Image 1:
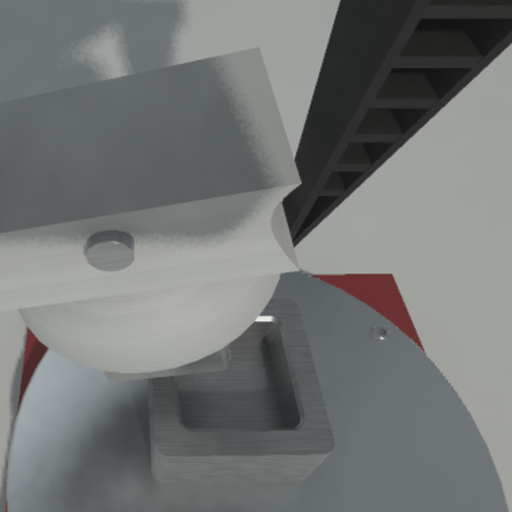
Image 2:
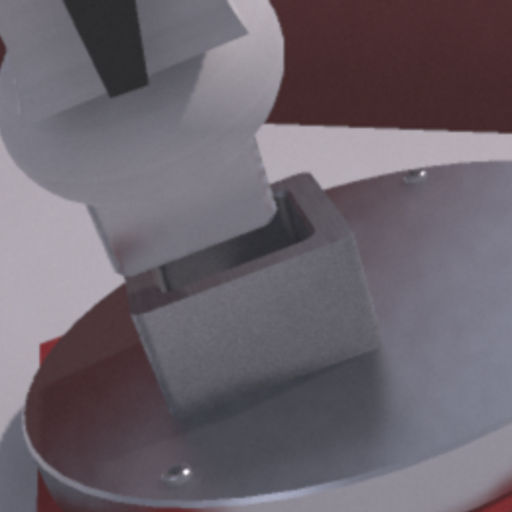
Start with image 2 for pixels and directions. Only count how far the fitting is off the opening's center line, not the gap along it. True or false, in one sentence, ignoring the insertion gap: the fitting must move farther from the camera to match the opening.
True, it must move farther from the camera.
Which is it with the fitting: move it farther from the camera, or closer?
Move it farther from the camera, 19.0 mm.
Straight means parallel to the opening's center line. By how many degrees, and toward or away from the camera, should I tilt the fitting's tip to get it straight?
14 degrees, toward the camera.
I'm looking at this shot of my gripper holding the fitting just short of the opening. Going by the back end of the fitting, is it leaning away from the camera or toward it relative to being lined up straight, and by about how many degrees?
Toward the camera, 14°
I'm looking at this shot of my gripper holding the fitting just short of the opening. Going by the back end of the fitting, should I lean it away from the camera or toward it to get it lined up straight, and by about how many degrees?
Away from the camera, 14°
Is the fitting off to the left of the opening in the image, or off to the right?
It's off to the left.
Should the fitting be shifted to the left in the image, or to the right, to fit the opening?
It should be shifted to the right.
